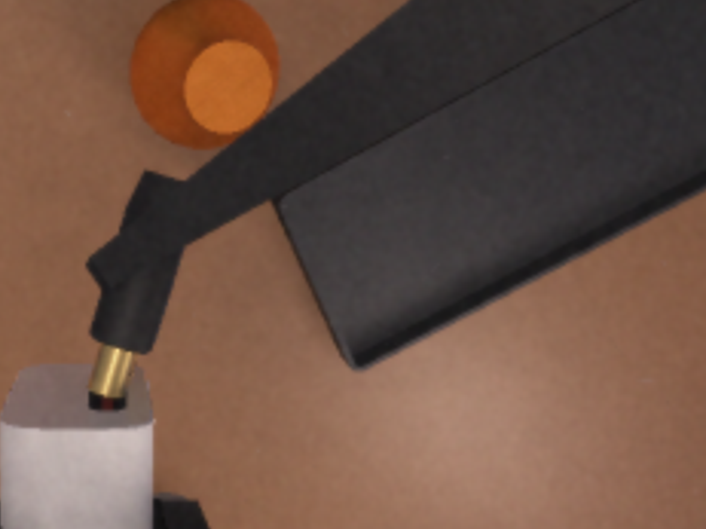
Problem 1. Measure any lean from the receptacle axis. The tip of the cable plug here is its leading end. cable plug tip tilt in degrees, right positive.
-16
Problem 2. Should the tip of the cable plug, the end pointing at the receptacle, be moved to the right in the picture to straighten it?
Yes
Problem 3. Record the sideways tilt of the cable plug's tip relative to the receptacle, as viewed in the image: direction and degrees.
Left, 16°
